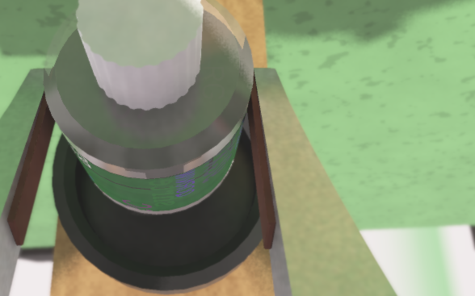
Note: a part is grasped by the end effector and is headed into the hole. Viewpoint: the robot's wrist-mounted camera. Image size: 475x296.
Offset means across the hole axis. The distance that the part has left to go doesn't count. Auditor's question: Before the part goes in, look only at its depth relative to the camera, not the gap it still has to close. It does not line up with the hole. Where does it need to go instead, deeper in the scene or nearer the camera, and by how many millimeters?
Nearer the camera, 1.6 mm
